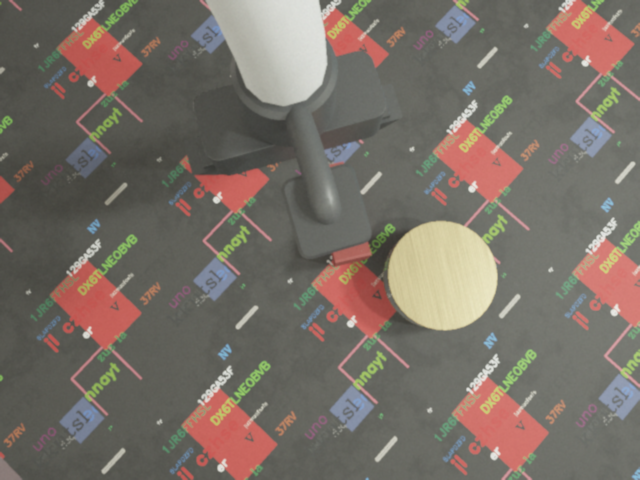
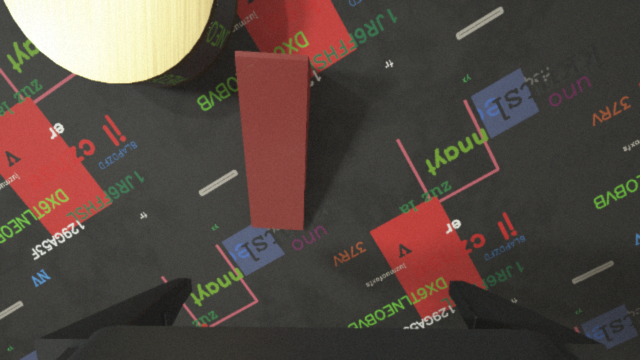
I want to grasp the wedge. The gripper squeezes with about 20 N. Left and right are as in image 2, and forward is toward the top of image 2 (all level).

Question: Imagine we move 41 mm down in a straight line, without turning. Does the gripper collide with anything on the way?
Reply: No
